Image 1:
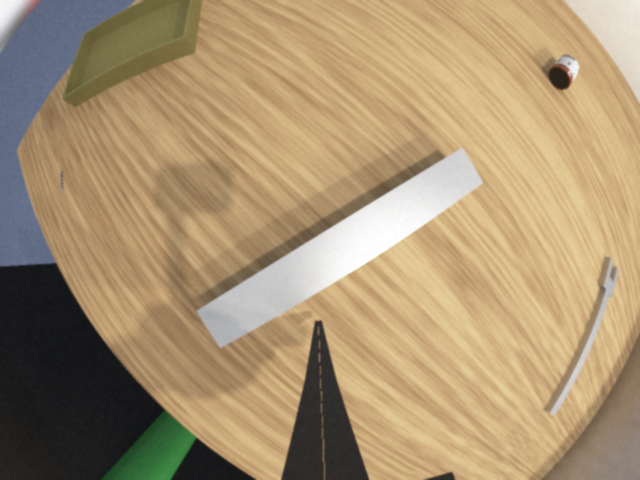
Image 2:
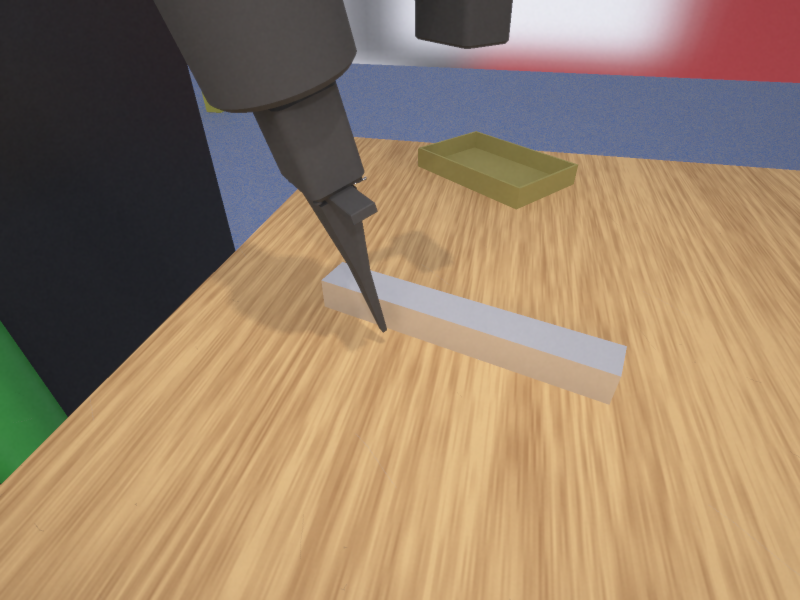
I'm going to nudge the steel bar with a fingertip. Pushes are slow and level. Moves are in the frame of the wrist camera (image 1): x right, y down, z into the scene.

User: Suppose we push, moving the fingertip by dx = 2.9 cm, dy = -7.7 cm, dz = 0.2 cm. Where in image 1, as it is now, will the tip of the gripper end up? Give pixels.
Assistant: (361, 211)

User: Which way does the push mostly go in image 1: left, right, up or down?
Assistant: up

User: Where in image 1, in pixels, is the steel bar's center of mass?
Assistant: (346, 244)

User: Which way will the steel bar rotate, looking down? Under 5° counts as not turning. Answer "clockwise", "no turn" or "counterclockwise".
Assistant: no turn

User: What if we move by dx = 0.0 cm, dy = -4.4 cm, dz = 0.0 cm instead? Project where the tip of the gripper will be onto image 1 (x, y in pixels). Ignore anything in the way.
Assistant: (318, 259)
